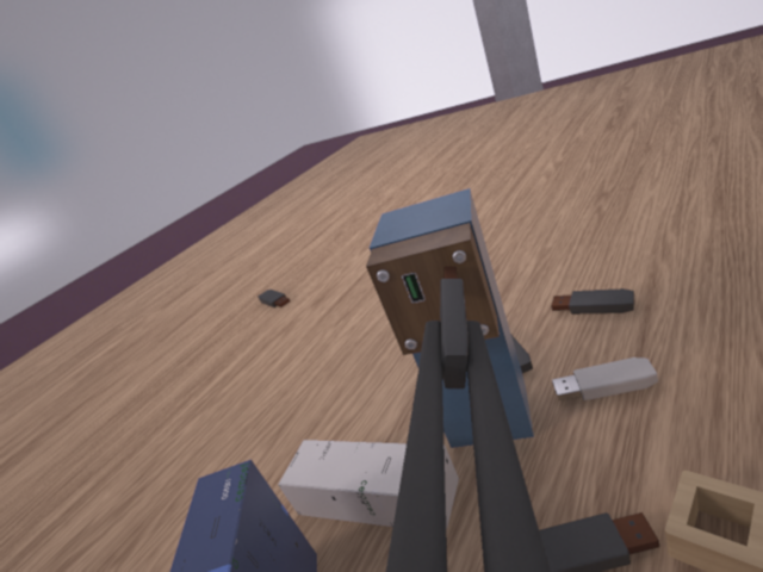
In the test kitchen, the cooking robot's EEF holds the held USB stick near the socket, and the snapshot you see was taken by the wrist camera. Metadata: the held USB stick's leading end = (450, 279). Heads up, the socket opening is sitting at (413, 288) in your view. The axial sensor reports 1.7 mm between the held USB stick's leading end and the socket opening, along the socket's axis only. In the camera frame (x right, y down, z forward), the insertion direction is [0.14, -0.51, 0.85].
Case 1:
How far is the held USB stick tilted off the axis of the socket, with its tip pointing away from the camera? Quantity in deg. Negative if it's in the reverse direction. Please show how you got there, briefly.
Tip at (450, 279)
30 mm back along its center line: (453, 330)
If it were straight, that would be at (448, 325)
The difference has a component of 5.3 px farther from the camera
At about 2.5 px/mm, that's 5.3 / 2.5 = 2.1 mm
Its back end leans asin(2.1 / 30) = 4° that way, so its tip points closer to the camera
Answer: -4
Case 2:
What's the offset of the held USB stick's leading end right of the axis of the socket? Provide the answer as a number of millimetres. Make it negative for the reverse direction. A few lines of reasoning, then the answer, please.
Tip at (450, 279), socket at (413, 288)
Gap along the axis ≈ 1.7 mm
Pushed straight in, it lands at (450, 277)
Its miss has a component of 35.1 px right
Scale that way ≈ 2.6 px/mm
Offset = 35.1 / 2.6 = 13.5 mm
Answer: +13.5
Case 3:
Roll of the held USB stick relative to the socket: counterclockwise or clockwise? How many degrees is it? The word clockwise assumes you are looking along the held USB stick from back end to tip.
clockwise, 17°
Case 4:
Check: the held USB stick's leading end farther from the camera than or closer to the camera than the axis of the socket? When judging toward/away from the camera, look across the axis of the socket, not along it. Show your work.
Tip at (450, 279), socket at (413, 288)
Gap along the axis ≈ 1.7 mm
Pushed straight in, it lands at (450, 277)
Its miss has a component of 14.6 px closer to the camera
Scale that way ≈ 2.23 px/mm
Offset = 14.6 / 2.23 = 6.5 mm
Answer: closer
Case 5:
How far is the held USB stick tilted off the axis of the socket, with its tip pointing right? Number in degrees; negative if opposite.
-3
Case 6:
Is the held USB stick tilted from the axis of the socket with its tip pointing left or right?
left
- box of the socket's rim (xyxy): [402, 273, 424, 302]
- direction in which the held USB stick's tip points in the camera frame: [0.08, -0.57, 0.81]
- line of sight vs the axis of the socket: 31°
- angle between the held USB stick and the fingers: 0°
